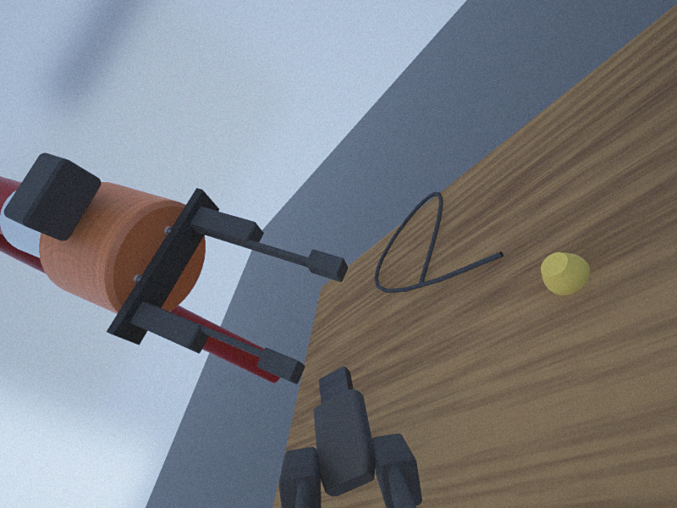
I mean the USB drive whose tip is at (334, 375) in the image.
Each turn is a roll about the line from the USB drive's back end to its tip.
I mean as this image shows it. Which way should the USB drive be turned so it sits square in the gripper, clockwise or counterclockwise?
clockwise
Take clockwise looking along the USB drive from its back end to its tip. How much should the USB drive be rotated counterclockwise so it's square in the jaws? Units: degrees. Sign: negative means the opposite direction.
-29
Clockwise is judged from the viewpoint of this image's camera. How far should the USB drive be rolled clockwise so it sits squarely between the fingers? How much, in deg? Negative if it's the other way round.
+29
